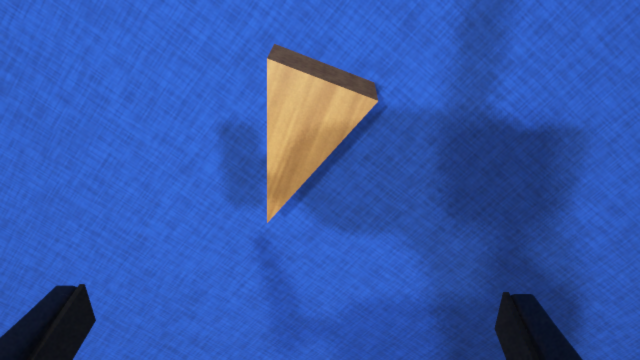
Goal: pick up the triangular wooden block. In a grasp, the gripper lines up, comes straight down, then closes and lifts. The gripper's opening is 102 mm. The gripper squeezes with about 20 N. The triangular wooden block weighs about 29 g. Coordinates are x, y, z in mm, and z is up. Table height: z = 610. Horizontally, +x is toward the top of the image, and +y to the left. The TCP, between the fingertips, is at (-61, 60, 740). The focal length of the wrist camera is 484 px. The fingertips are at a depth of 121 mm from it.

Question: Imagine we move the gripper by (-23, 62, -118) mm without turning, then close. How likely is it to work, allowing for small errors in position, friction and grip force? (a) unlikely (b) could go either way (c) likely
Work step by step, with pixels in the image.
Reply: Open fingertips: (85, 167) and (291, 169)
Their height above the table: 12 mm
Way in: a finger hits the triangular wooden block at (292, 194).
Answer: a

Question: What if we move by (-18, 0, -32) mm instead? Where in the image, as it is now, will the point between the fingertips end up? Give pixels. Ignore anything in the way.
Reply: (301, 279)

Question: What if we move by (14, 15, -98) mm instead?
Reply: (275, 113)

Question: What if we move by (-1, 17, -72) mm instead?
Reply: (264, 174)

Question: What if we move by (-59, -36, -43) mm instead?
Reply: (398, 344)

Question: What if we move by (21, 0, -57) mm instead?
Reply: (304, 138)
